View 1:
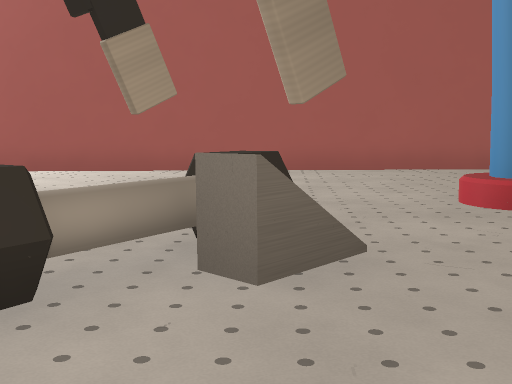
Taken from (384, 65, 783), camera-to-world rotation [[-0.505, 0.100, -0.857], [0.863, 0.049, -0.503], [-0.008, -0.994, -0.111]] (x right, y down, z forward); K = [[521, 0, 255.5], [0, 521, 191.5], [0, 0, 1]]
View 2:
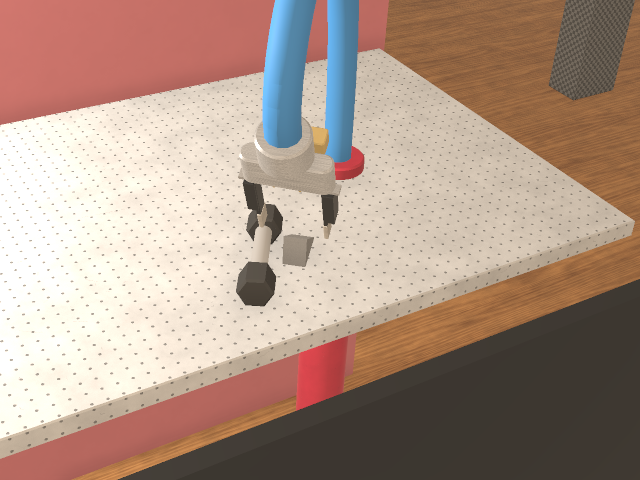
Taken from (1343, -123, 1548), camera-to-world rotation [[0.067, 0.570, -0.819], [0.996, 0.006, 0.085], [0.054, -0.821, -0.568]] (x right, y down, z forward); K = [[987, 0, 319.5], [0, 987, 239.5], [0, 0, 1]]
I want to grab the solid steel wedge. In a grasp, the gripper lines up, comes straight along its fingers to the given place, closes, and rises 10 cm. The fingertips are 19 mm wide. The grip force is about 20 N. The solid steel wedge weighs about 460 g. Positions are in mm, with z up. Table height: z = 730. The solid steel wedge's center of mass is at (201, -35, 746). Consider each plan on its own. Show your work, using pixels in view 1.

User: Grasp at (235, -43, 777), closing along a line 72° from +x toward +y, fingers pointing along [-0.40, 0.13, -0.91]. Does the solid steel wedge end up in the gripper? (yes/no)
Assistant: Open fingertips: (142, 150) and (289, 156)
Their height above the table: 47 mm
Way in: clear.
Between the pads: nothing. They close 4 mm short of it.
Answer: no

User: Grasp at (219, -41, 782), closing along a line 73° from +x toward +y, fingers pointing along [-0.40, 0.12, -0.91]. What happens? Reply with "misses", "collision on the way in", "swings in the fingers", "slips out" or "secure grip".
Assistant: Open fingertips: (169, 137) and (319, 137)
Their height above the table: 52 mm
Way in: clear.
Between the pads: nothing. They close 2 mm short of it.
Answer: misses

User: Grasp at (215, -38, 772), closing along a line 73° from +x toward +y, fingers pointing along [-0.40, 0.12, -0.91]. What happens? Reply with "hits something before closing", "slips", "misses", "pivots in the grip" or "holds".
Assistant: Open fingertips: (182, 161) and (334, 169)
Their height above the table: 42 mm
Way in: clear.
The fingers overlap it by 9 mm from their tips.
Width at the pads: 32 mm
Once gripped, the pads press on it head-on.
Weight: about 460 g
Center of mass: (271, 226)
The pads can hold that.
Answer: holds
